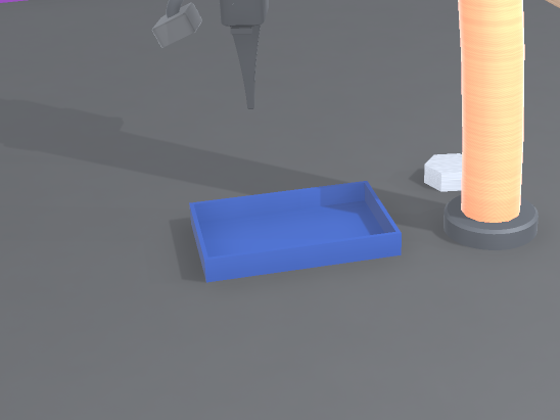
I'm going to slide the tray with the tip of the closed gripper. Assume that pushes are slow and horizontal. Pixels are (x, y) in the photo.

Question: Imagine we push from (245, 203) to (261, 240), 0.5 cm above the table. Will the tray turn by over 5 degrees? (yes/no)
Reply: yes
